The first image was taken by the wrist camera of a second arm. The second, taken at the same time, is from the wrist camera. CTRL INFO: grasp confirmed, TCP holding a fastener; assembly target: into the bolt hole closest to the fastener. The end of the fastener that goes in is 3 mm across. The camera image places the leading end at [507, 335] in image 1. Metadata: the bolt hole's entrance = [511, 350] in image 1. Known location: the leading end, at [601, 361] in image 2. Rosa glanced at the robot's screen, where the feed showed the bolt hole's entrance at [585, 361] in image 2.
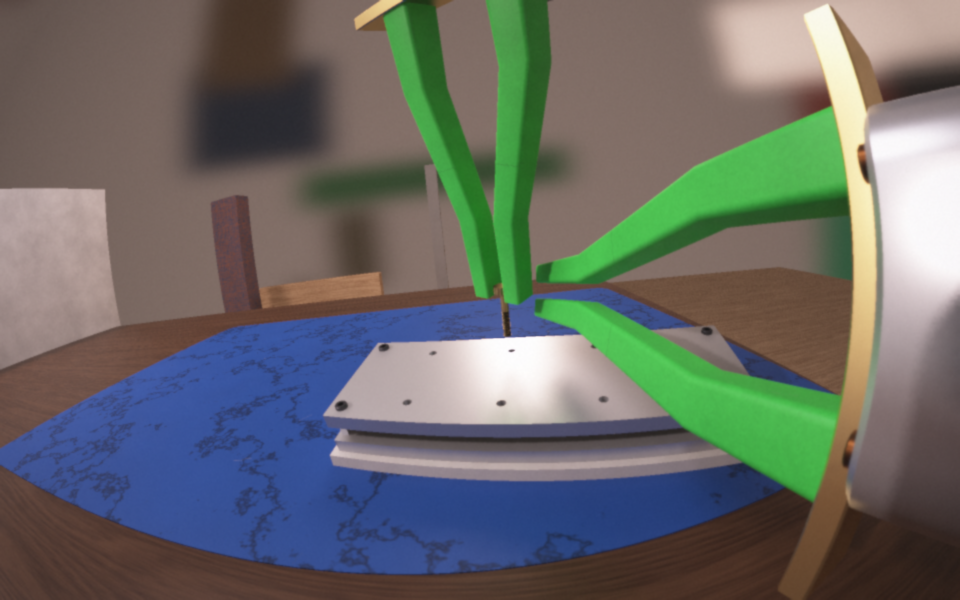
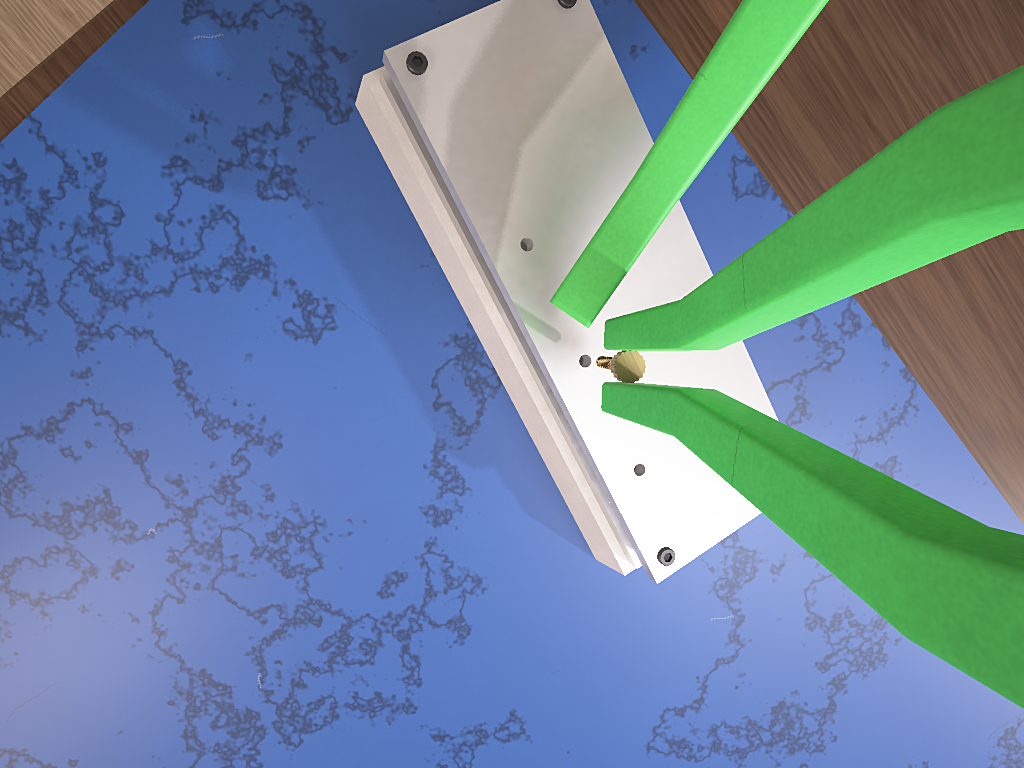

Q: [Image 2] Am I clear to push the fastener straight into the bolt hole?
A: Not yet. Tilt the fastener's tail end 2.1° toward the top of the picture and 5.2° to the far side, pivoting on its leading end. Move the fastener 1.3 mm to the near side. Then guide it straight in.

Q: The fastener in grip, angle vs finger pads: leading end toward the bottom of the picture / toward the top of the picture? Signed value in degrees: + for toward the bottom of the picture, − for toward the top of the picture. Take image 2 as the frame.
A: -2.8

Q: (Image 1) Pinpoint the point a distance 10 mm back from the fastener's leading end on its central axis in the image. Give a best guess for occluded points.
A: [505, 311]

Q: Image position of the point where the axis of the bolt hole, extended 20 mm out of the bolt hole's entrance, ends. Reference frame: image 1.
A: [505, 304]

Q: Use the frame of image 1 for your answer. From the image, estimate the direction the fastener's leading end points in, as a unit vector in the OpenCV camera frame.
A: [0.11, 0.95, 0.30]

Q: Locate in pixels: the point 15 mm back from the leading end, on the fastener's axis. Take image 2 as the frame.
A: [622, 365]

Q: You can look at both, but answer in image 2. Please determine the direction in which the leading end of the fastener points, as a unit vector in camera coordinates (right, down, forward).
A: [-0.17, -0.09, 0.98]

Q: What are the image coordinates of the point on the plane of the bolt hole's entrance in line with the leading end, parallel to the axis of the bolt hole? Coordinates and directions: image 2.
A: [590, 361]

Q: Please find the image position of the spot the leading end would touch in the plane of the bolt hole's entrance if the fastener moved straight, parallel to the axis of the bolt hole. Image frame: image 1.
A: [509, 352]

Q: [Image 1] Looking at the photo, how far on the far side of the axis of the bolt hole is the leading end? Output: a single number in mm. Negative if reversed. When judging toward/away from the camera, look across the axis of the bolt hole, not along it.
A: -1.0

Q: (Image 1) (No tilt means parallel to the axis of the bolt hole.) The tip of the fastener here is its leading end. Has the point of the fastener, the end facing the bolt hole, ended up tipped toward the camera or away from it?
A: Toward the camera

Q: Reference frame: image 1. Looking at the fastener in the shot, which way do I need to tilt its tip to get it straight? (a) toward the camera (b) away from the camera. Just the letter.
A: b
